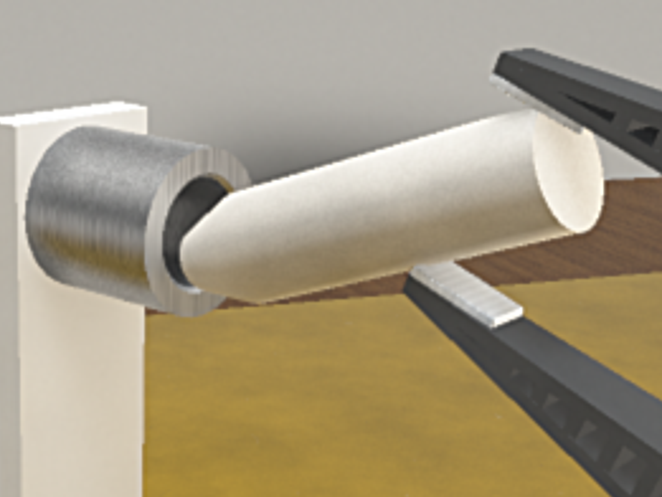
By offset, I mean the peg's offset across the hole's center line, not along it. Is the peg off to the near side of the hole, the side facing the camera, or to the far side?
near

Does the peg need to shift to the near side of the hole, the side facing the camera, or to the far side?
far

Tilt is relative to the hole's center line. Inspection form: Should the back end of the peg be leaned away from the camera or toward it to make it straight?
The back end should be leaned 7° away from the camera.

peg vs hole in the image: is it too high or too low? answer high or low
low

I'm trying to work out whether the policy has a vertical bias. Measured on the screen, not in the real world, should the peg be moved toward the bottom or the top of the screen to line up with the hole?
Top

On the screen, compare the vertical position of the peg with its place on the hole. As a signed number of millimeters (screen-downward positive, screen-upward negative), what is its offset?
+6.3 mm

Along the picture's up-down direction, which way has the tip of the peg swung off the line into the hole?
Downward

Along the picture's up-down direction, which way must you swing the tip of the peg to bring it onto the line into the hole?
Upward
